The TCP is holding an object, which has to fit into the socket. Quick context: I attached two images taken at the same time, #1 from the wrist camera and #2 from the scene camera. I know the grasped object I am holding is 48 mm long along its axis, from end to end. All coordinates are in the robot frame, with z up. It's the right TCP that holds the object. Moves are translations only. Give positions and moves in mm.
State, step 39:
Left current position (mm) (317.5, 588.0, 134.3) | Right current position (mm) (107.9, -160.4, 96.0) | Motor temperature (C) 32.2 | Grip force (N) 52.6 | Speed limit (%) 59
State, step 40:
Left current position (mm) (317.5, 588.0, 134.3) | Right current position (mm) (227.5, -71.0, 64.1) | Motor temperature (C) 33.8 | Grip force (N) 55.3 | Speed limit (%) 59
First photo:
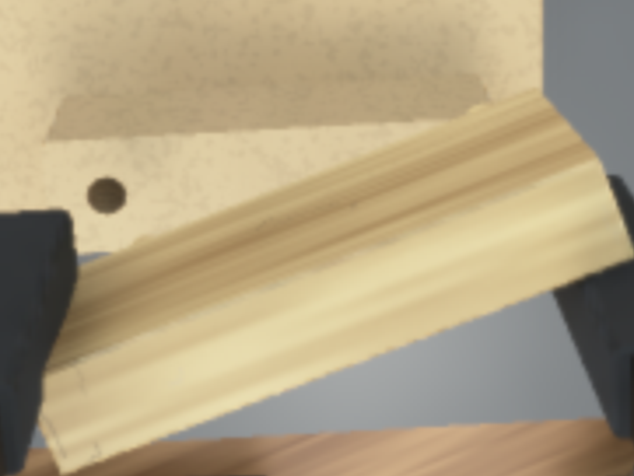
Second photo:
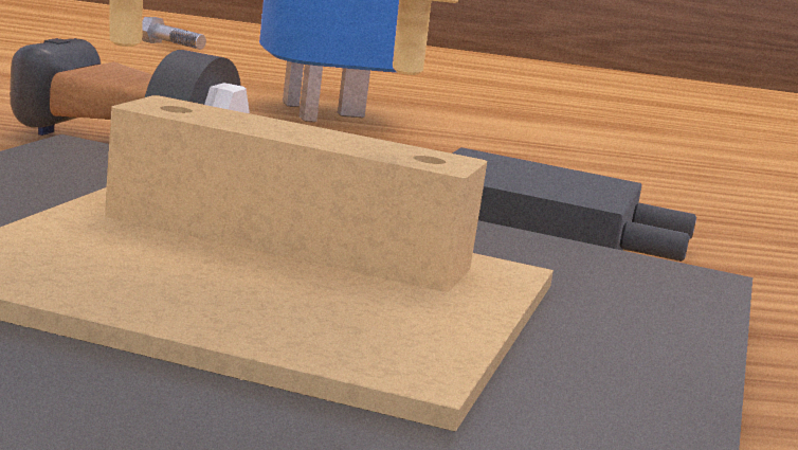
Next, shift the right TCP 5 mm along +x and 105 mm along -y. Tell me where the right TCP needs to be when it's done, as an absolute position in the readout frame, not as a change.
(232.5, -176.0, 64.1)
